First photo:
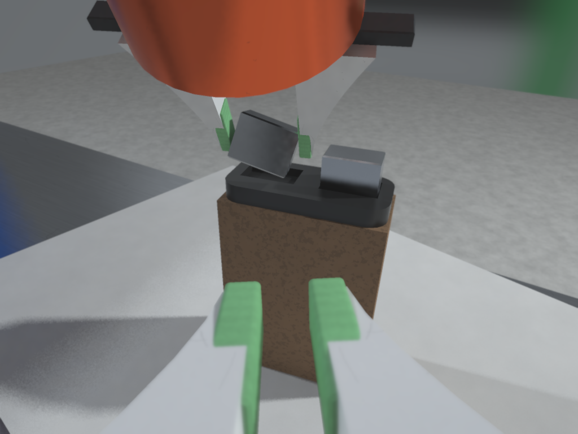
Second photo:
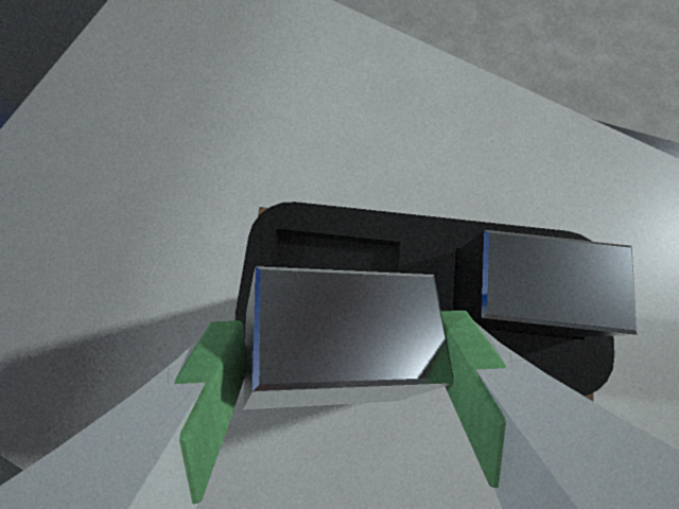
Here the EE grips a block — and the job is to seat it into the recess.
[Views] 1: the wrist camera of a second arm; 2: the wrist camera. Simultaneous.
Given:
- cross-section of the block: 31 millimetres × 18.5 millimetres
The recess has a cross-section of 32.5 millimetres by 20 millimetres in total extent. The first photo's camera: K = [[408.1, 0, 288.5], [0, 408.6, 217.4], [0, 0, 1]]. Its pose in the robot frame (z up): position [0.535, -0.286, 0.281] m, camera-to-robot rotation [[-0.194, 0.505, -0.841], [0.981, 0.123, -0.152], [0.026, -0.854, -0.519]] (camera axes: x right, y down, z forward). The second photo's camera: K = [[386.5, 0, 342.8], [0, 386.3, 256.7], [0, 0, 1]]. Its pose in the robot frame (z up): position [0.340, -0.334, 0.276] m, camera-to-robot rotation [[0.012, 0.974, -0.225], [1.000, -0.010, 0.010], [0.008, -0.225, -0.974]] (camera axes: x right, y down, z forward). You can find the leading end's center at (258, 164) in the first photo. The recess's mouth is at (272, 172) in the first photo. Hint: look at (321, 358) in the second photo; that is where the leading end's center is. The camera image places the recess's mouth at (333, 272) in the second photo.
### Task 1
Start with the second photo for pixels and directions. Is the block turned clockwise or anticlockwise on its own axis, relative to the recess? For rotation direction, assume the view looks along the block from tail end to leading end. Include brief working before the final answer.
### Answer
Across its leading end, its midline runs from (319, 318) to (323, 401)
Matched to the recess, that would run from (325, 319) to (317, 401)
So it's rolled about 9° anticlockwise
Answer: Anticlockwise
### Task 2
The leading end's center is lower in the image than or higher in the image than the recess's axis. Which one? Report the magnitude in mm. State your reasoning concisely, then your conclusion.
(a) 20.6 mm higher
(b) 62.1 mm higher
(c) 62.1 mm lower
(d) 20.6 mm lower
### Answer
Leading end at (321, 358), recess at (333, 272)
Gap along the axis ≈ 13.6 mm
Pushed straight in, it lands at (324, 356)
Its miss has a component of 83.9 px toward the bottom of the picture
Scale that way ≈ 4.07 px/mm
Offset = 83.9 / 4.07 = 20.6 mm
Answer: d
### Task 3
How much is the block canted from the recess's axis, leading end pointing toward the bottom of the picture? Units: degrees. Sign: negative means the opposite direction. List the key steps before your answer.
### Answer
Leading end at (321, 358)
20 mm back along its center line: (349, 331)
If it were straight, that would be at (315, 361)
The difference has a component of 30.8 px toward the top of the picture
At about 6.41 px/mm, that's 30.8 / 6.41 = 4.8 mm
Its tail end leans asin(4.8 / 20) = 14° that way, so its leading end points toward the bottom of the picture
Answer: 14
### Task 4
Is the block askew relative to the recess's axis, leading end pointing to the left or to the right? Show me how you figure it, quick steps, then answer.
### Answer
Leading end at (321, 358)
20 mm back along its center line: (349, 331)
If it were straight, that would be at (315, 361)
The difference has a component of 33.7 px to the right
At about 6.26 px/mm, that's 33.7 / 6.26 = 5.4 mm
Its tail end leans asin(5.4 / 20) = 16° that way, so its leading end points to the left
Answer: Left
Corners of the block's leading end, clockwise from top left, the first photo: (228, 157), (236, 152), (286, 171), (282, 178)
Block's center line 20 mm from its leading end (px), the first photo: (271, 128)
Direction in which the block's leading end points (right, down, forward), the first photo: [-0.34, 0.88, 0.33]
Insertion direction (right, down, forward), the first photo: [-0.03, 0.85, 0.52]
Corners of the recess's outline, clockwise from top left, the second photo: (276, 228), (400, 241), (394, 319), (264, 304)
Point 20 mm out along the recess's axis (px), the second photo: (332, 254)
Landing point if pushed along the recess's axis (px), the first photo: (259, 187)
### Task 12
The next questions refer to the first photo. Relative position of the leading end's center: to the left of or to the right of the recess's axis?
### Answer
Left
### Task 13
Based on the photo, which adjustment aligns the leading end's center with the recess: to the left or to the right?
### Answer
Right
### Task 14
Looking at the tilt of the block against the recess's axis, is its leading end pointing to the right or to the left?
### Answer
Left
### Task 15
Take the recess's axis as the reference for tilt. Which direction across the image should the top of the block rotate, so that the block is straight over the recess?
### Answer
Left
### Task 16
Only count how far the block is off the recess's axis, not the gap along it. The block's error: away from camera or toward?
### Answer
Toward the camera.
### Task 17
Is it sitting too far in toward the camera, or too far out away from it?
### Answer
Too far in toward the camera
